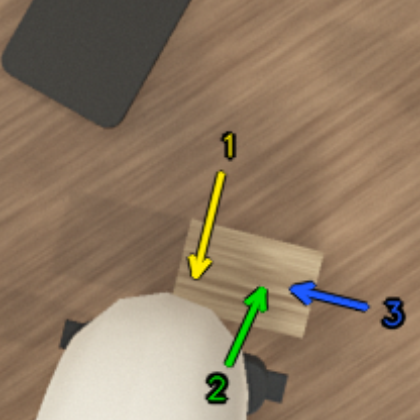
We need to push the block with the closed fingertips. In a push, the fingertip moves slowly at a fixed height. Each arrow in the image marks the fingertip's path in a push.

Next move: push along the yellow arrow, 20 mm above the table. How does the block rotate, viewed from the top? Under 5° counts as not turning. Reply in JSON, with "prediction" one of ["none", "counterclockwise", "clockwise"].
{"prediction": "counterclockwise"}
